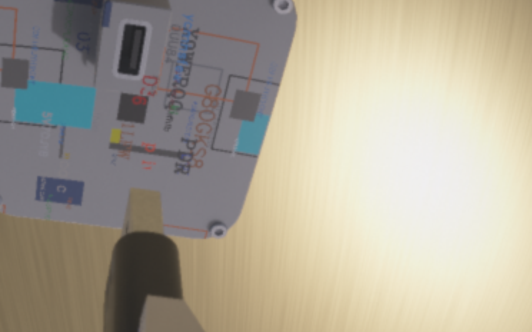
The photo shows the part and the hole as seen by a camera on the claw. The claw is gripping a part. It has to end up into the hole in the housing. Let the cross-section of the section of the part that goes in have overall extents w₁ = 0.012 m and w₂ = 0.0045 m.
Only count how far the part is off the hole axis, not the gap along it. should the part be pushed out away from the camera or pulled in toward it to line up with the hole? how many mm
pulled in toward the camera, 2.6 mm

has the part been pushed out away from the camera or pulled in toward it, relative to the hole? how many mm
pushed out away from the camera, 2.6 mm

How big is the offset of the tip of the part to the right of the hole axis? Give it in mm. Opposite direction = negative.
-0.6

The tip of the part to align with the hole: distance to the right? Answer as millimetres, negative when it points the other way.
0.6
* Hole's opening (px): (131, 50)
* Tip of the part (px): (138, 221)
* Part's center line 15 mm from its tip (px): (141, 287)
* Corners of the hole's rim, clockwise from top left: (124, 23), (147, 26), (138, 76), (116, 73)

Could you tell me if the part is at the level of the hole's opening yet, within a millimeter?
No
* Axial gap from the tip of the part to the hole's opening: 62.3 mm
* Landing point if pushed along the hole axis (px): (130, 60)
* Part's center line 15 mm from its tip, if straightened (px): (141, 287)
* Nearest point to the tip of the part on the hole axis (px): (141, 206)
